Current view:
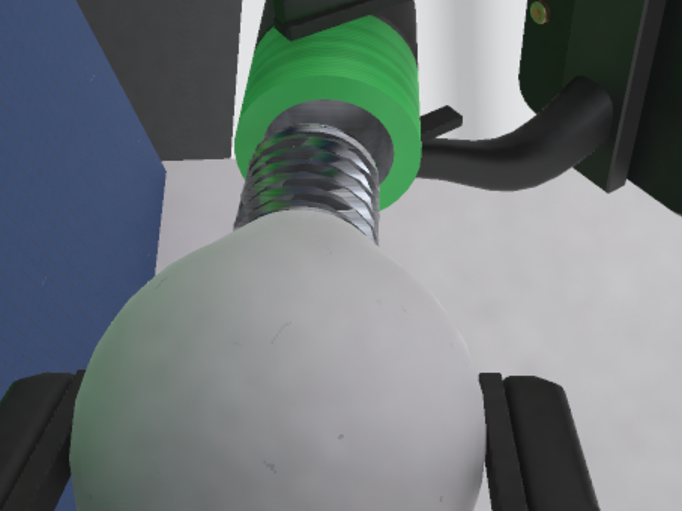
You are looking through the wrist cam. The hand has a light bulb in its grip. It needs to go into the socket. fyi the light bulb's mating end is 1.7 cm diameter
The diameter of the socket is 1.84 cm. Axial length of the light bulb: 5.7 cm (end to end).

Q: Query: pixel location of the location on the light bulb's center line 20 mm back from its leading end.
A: [300, 287]

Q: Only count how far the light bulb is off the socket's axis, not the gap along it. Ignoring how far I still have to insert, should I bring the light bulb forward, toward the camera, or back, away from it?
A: I should bring it back.

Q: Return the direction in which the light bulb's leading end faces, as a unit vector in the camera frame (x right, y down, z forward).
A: [-0.01, -0.59, 0.81]

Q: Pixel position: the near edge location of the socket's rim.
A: [333, 99]

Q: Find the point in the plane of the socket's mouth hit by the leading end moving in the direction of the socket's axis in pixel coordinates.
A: [319, 123]

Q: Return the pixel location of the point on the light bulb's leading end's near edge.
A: [318, 125]

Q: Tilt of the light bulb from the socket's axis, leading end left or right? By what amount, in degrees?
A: 0°

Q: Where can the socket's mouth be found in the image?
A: [328, 153]

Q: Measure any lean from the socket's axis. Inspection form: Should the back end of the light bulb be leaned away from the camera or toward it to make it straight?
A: The back end should be leaned 2° away from the camera.

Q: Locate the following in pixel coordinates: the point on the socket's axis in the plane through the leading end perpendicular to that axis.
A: [323, 205]

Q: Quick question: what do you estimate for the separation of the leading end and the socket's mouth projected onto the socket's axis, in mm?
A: 10.9

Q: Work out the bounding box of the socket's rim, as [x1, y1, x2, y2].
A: [261, 99, 393, 202]

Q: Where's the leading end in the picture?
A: [313, 174]
